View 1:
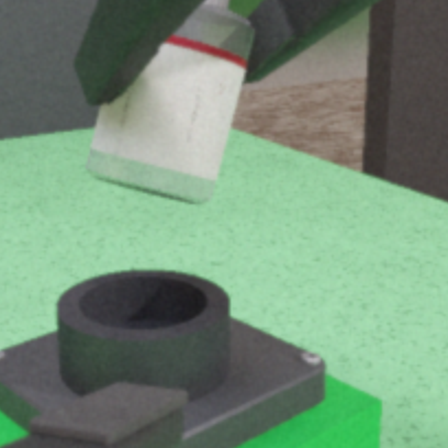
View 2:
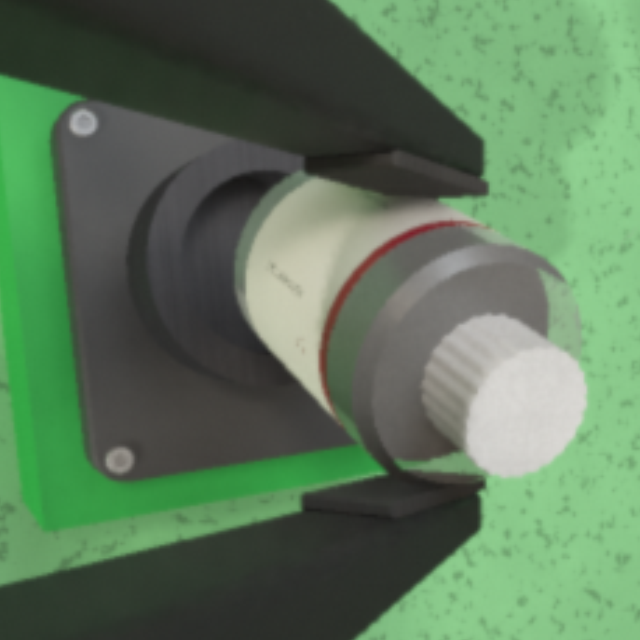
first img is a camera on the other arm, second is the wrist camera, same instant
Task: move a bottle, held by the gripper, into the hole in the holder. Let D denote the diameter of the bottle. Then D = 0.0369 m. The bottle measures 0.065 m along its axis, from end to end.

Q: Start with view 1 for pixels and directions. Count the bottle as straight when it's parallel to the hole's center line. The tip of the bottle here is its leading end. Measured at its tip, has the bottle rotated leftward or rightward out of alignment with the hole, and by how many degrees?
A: Leftward, 16°

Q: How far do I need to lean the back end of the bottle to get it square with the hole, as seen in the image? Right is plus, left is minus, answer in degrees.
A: -16°

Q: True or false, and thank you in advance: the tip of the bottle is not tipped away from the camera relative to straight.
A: True

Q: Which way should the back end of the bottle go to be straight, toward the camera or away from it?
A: Toward the camera, by 14°.
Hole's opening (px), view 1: (143, 301)
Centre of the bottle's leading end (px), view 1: (146, 190)
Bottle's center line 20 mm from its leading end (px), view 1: (163, 122)
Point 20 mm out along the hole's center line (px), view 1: (141, 238)
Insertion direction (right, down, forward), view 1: [0.03, 0.96, 0.29]
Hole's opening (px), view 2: (272, 262)
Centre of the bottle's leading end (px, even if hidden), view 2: (330, 260)
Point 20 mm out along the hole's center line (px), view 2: (306, 256)
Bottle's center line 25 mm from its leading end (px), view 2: (391, 307)
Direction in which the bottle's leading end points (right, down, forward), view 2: [-0.47, -0.37, 0.80]
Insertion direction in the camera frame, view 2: [-0.46, -0.02, 0.89]
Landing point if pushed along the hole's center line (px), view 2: (268, 270)
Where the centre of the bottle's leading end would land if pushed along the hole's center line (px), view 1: (149, 300)
